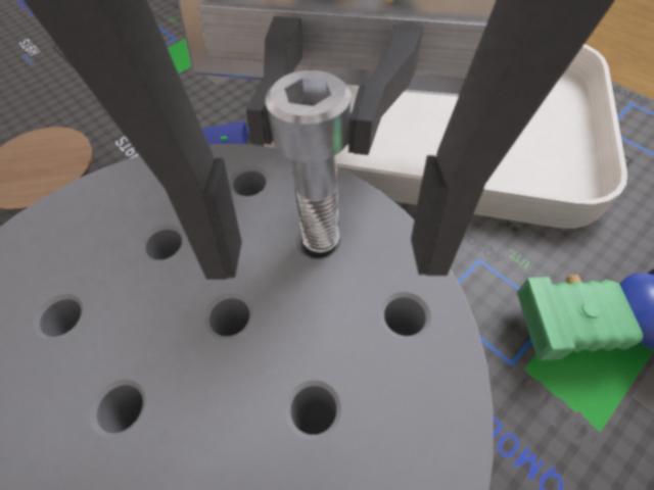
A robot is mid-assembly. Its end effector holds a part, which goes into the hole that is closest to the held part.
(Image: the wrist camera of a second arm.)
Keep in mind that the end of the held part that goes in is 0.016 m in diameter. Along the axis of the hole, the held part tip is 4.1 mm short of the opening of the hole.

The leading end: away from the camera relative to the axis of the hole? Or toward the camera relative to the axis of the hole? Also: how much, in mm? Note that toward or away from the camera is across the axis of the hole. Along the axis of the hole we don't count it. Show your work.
Leading end at (320, 237), hole at (318, 240)
Gap along the axis ≈ 4.1 mm
Pushed straight in, it lands at (321, 242)
Its miss has a component of 2.7 px toward the camera
Scale that way ≈ 1.93 px/mm
Offset = 2.7 / 1.93 = 1.4 mm
Answer: toward, 1.4 mm
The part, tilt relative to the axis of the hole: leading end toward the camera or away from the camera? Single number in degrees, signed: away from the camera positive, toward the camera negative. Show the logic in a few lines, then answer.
Leading end at (320, 237)
50 mm back along its center line: (312, 147)
If it were straight, that would be at (312, 153)
The difference has a component of 6.2 px away from the camera
At about 2.22 px/mm, that's 6.2 / 2.22 = 2.8 mm
Its rear end leans asin(2.8 / 50) = 3° that way, so its leading end points toward the camera
Answer: -3
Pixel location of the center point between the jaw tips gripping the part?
(308, 132)
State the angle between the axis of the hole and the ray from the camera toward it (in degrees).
33°
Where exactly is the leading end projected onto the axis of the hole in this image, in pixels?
(317, 235)
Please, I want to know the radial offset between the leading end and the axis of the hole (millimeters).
1.8 mm
